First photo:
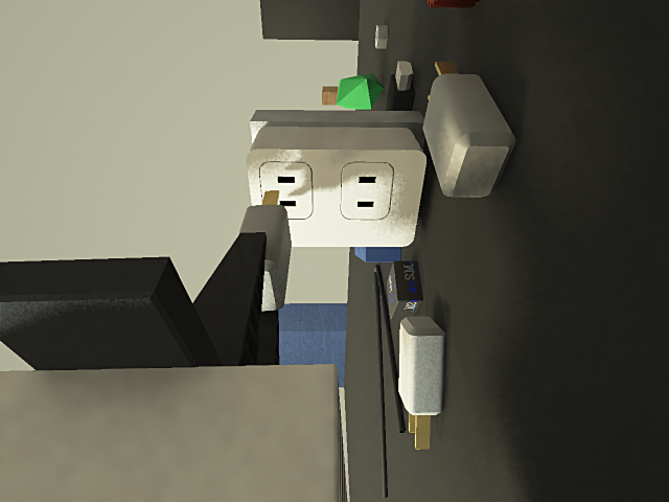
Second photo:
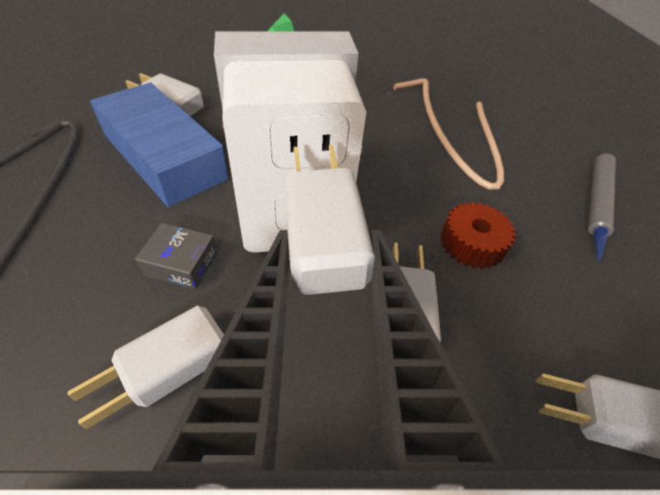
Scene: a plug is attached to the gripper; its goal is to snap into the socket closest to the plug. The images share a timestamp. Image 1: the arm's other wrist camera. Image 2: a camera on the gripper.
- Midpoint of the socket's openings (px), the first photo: (287, 191)
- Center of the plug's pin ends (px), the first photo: (274, 204)
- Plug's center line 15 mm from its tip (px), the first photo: (270, 222)
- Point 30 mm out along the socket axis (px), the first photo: (281, 225)
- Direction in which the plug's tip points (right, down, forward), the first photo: [-0.02, -0.60, 0.80]
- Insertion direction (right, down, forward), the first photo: [-0.02, -0.58, 0.82]
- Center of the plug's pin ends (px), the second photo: (313, 152)
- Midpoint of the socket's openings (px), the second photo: (310, 143)
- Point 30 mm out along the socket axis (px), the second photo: (320, 195)
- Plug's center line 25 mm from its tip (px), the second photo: (321, 199)
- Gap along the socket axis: 11.7 mm
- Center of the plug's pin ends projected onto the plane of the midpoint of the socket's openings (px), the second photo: (309, 133)
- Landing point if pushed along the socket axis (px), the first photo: (277, 192)
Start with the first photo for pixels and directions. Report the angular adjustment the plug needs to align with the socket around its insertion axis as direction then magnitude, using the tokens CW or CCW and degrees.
CW 3
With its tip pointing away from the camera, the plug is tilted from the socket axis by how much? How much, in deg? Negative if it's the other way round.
-2
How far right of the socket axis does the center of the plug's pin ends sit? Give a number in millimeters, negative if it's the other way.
-4.4
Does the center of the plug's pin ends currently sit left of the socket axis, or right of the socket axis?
Left
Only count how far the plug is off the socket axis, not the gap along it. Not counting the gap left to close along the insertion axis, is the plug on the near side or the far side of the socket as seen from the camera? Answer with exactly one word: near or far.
far
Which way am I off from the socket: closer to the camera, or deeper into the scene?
Deeper into the scene.
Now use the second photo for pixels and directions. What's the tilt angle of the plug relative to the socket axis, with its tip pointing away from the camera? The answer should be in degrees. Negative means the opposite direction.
0
